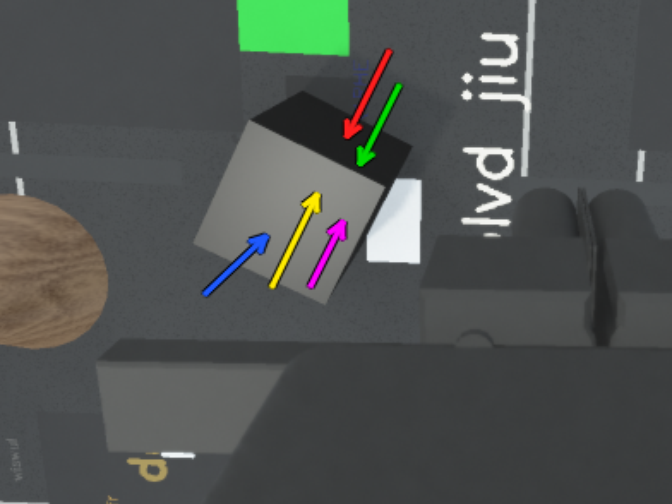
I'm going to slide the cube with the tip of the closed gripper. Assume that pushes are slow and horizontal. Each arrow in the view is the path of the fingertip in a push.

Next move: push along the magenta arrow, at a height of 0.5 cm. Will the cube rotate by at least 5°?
Yes
